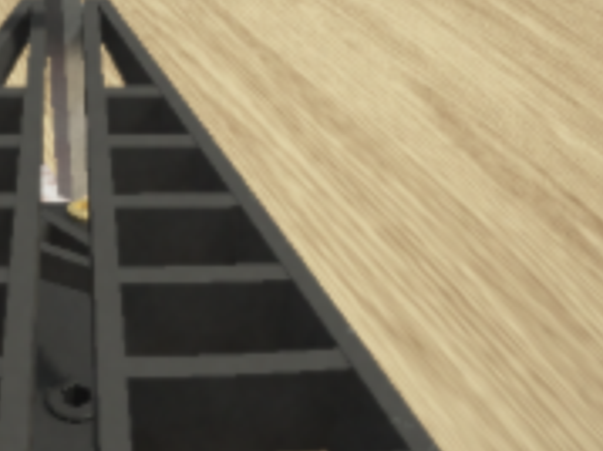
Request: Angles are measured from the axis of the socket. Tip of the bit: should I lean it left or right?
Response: Left.
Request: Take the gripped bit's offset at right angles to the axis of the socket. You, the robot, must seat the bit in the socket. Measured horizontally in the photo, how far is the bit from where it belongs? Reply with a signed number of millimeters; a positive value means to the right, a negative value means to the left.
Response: -1.0 mm
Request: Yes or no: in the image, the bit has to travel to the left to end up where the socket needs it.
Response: No
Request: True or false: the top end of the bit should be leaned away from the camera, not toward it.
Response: True
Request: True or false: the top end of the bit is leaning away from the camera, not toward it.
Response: False
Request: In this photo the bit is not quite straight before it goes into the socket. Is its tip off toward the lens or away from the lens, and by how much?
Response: Away from the lens, 11°
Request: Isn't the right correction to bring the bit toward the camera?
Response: Yes
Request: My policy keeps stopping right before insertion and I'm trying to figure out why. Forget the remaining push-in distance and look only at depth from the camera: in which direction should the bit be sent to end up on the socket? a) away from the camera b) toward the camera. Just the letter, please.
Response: b
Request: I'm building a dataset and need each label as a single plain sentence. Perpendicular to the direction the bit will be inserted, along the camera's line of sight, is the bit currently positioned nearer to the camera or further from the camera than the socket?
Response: It is positioned further from the camera.
